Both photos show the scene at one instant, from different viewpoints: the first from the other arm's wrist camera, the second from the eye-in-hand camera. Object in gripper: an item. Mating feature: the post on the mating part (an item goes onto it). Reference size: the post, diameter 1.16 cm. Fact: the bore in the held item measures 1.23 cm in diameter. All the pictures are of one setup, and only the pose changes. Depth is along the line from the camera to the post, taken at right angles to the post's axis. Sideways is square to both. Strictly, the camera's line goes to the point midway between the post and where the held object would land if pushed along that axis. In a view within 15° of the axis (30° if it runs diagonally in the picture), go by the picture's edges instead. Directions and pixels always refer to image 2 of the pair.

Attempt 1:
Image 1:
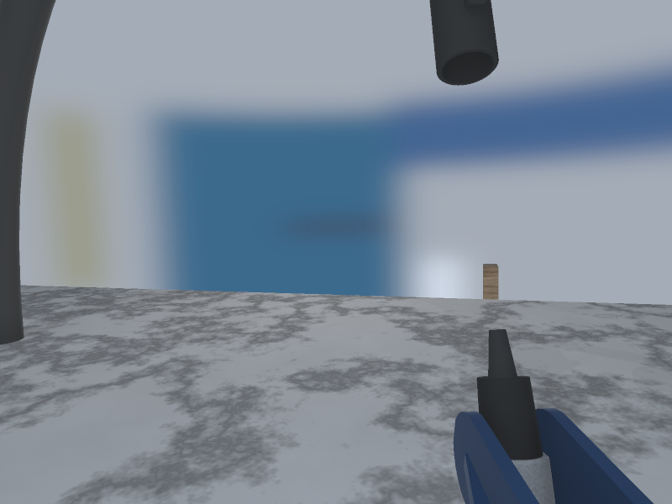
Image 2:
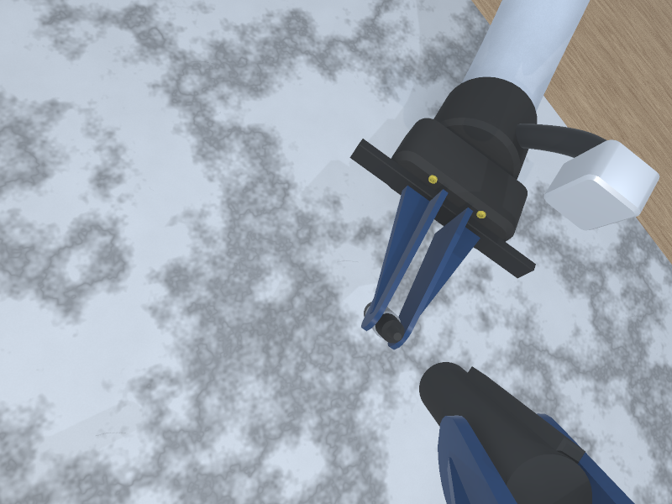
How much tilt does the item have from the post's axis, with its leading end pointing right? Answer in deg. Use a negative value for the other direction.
0

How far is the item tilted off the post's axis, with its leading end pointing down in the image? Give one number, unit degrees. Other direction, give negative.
0

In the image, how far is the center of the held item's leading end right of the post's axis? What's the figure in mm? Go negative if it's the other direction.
0.0

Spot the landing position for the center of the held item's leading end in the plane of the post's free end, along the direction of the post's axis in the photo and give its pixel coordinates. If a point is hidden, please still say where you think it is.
(397, 336)

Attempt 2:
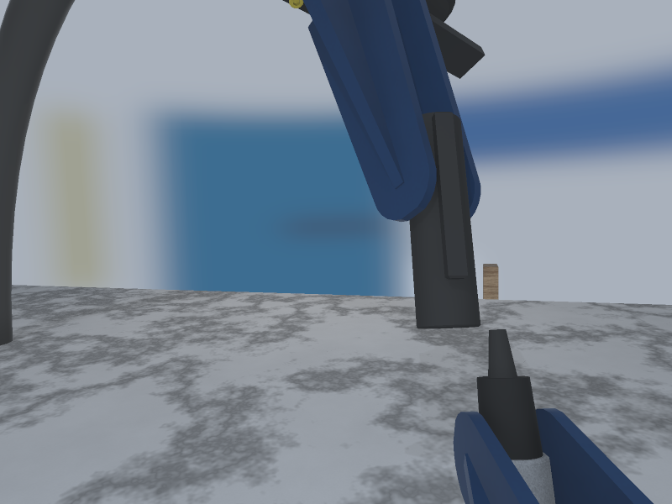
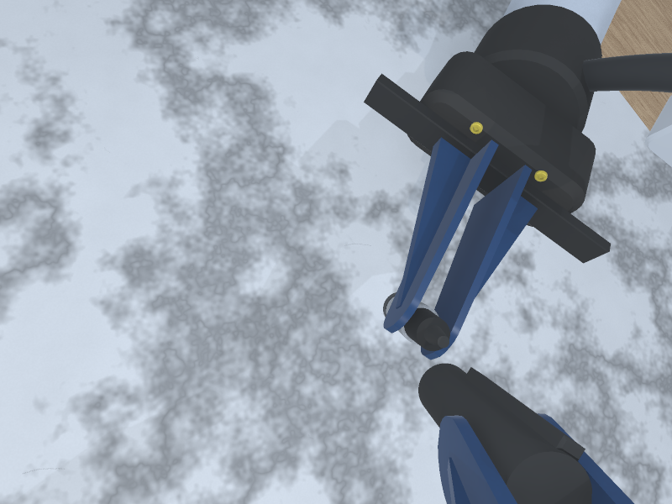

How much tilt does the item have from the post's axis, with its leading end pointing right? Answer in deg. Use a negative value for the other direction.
0

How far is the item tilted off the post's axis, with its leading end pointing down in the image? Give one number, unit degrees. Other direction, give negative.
1

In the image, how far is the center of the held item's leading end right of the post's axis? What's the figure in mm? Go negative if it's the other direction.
-0.2

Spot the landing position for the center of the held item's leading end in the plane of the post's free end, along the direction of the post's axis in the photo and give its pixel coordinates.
(442, 387)

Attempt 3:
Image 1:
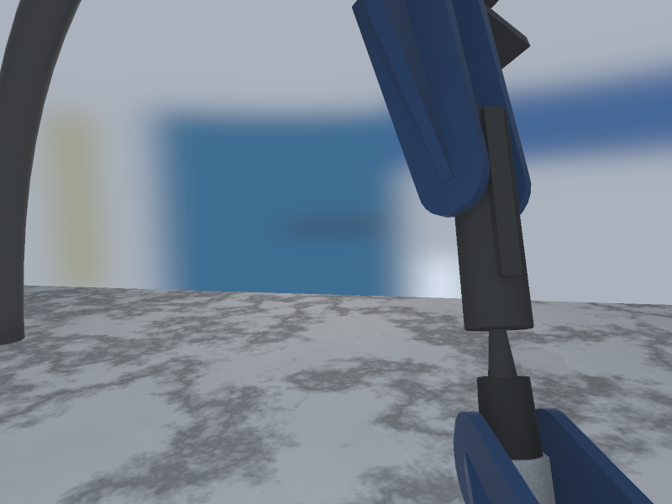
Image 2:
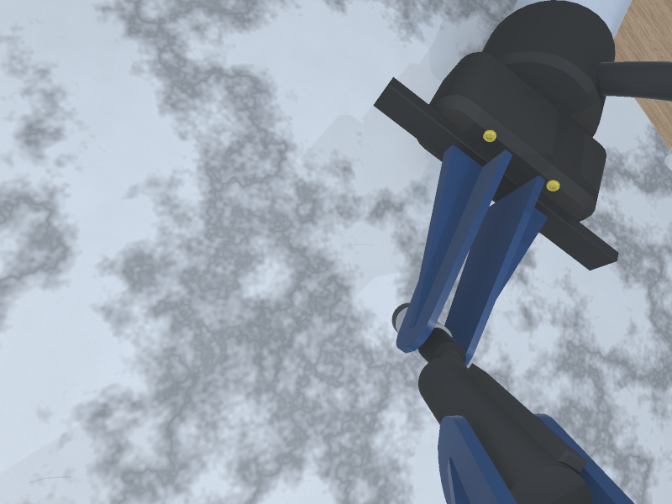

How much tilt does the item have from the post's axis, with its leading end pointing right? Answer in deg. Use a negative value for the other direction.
1

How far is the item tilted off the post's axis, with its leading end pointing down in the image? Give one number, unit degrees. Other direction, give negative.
0

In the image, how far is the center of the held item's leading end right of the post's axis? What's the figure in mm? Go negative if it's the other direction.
-5.2

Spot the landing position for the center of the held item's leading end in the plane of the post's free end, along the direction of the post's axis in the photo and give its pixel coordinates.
(443, 381)

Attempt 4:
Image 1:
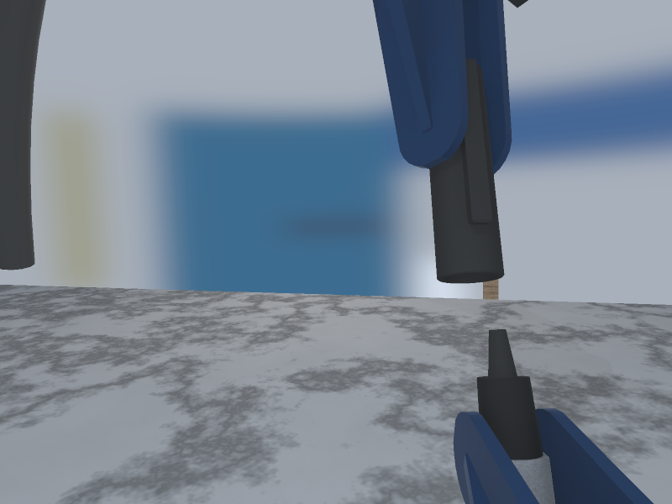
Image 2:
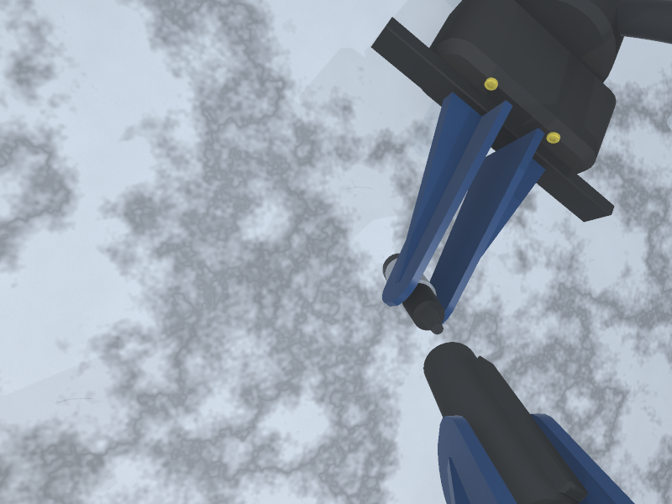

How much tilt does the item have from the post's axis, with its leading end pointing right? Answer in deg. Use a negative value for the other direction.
1

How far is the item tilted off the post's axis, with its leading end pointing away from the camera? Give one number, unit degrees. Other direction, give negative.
1

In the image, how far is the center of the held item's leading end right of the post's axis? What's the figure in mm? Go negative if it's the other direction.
-2.6

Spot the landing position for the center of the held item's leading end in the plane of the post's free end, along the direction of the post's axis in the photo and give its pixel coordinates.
(437, 344)
